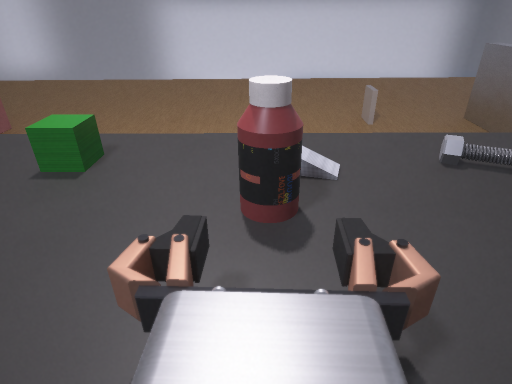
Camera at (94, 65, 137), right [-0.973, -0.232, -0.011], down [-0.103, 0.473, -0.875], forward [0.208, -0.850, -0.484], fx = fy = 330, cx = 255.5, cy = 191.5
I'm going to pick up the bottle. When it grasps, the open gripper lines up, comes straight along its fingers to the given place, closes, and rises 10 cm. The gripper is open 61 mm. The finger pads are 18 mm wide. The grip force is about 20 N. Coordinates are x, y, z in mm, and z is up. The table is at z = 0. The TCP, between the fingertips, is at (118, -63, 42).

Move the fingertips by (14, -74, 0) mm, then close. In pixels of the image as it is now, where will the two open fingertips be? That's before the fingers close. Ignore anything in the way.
(227, 167) and (316, 168)

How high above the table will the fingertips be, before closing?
42 mm

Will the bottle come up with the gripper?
No.

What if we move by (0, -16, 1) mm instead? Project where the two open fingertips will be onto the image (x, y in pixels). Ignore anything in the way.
(218, 212) and (335, 214)

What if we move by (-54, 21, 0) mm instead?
(316, 278) and (473, 282)

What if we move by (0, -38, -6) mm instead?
(231, 203) and (335, 204)

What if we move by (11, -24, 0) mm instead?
(204, 203) and (314, 205)

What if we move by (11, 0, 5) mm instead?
(185, 219) and (311, 221)

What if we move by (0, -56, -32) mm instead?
(241, 222) and (331, 224)

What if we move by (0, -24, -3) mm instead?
(224, 211) and (335, 213)
